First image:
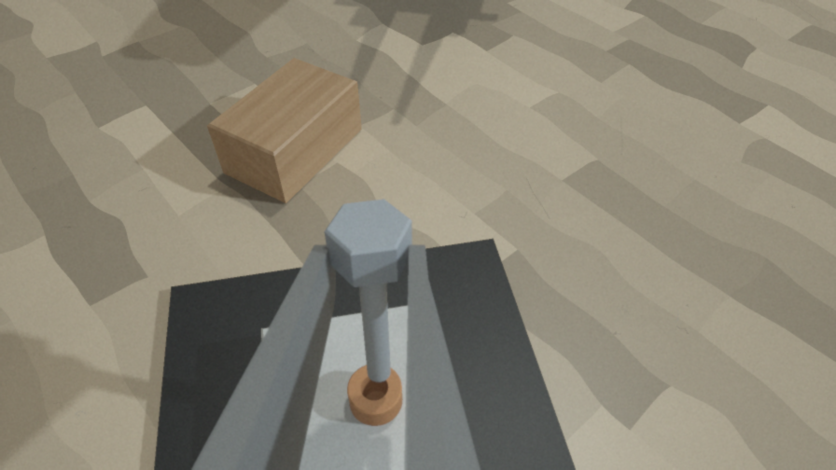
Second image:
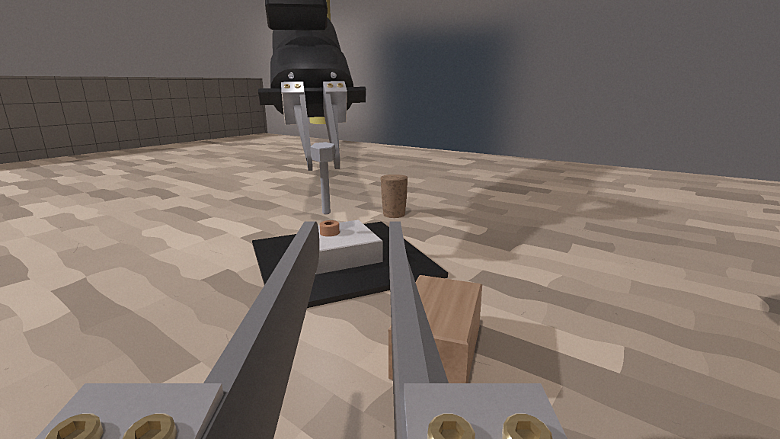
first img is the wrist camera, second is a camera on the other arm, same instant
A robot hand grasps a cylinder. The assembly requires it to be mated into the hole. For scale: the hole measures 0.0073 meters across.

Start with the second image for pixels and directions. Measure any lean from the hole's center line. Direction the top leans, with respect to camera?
Toward the camera.
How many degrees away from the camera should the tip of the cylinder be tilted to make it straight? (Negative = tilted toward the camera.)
-7.0°
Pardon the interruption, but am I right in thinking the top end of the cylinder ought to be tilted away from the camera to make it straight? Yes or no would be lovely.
Yes
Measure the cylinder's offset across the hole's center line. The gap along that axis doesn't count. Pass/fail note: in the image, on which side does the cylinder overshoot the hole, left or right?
Left
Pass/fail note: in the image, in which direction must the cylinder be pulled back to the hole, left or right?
Right
